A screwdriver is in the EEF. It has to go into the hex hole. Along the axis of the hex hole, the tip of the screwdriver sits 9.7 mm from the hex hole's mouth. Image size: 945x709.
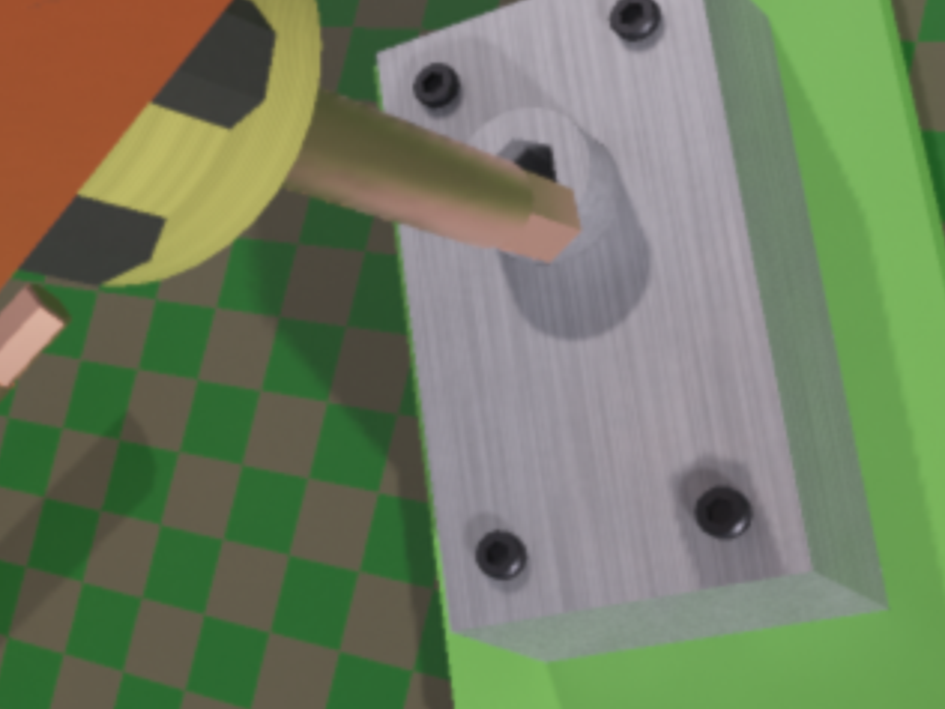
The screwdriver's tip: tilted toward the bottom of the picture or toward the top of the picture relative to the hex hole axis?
Up
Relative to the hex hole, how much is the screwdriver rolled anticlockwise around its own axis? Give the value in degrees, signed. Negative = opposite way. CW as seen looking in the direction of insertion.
0
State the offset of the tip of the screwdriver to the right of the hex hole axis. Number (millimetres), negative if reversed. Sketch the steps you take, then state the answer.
Tip at [542, 221], hex hole at [519, 175]
Gap along the axis ≈ 9.7 mm
Pushed straight in, it lands at [593, 255]
Its miss has a component of 64.3 px to the right
Scale that way ≈ 12.18 px/mm
Offset = 64.3 / 12.18 = 5.3 mm
Final answer: 5.3
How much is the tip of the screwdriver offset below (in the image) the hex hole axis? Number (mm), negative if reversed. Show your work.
Tip at [542, 221], hex hole at [519, 175]
Gap along the axis ≈ 9.7 mm
Pushed straight in, it lands at [593, 255]
Its miss has a component of 97.2 px toward the bottom of the picture
Scale that way ≈ 11.36 px/mm
Offset = 97.2 / 11.36 = 8.6 mm
Final answer: 8.6
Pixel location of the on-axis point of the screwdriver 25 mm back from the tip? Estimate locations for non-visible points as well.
[396, 170]
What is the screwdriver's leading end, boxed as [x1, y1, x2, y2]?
[509, 186, 577, 256]
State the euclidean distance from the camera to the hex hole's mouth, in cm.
18.3 cm
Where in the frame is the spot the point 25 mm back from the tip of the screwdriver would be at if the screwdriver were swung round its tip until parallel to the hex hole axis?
[388, 117]
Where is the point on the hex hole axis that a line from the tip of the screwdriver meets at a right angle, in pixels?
[467, 139]
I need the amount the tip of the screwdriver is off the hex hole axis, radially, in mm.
10.1
